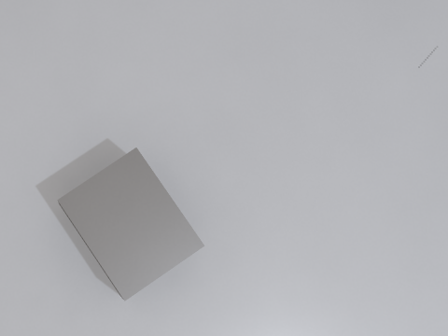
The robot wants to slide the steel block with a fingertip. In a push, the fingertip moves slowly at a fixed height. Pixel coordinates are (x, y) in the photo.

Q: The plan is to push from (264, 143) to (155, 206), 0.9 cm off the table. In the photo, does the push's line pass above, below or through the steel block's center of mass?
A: Through it

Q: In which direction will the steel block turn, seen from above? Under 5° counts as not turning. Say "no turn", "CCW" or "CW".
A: no turn
